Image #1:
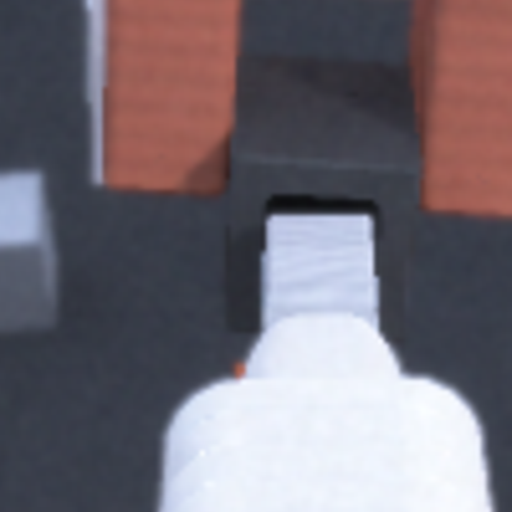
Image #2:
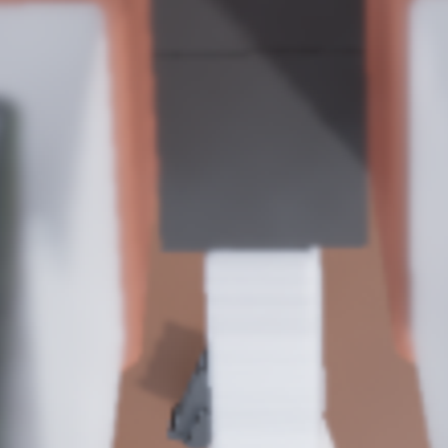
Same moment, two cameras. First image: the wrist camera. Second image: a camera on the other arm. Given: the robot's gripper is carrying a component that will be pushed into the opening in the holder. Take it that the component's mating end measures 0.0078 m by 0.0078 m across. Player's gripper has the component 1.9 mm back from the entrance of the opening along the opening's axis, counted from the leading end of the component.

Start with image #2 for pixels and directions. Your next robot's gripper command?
Roll the component 5 degrees clockwise, as seen from its tail end. Then push it straight in.

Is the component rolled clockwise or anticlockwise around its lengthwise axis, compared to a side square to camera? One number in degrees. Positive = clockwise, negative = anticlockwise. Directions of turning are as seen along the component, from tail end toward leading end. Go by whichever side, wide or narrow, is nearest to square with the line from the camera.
-5

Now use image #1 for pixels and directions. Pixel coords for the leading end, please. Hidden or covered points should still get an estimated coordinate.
(319, 262)

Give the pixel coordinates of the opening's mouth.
(319, 252)

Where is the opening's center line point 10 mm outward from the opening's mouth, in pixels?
(320, 306)

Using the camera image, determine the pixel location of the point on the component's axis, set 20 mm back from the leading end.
(321, 376)

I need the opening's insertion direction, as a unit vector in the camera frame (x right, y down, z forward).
[-0.03, -0.55, 0.84]

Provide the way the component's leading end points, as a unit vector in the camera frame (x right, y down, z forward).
[-0.03, -0.54, 0.84]

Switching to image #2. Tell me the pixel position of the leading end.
(263, 227)

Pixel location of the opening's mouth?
(263, 204)

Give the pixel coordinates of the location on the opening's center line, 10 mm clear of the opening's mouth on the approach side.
(266, 325)

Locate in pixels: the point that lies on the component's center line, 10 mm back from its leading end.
(267, 347)

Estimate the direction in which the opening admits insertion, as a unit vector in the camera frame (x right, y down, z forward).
[-0.03, -0.94, -0.35]

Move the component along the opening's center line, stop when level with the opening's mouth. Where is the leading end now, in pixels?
(262, 204)

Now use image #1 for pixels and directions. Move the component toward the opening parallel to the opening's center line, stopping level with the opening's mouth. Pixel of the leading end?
(318, 252)
